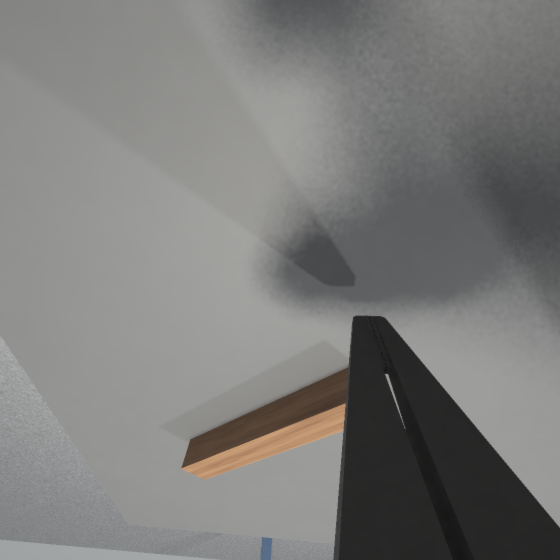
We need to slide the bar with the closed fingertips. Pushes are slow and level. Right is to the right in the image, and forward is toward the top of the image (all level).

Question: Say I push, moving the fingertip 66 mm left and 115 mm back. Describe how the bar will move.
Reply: It slides along with almost no turn.
